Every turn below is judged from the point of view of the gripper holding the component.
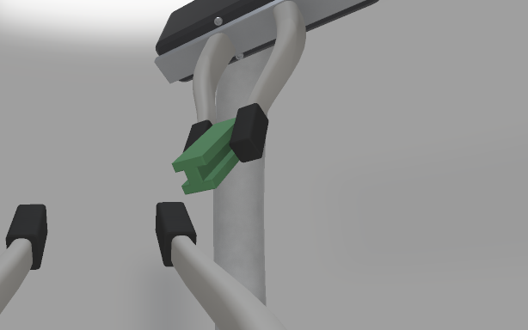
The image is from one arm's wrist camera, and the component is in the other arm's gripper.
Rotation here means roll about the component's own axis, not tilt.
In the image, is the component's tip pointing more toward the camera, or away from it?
Toward
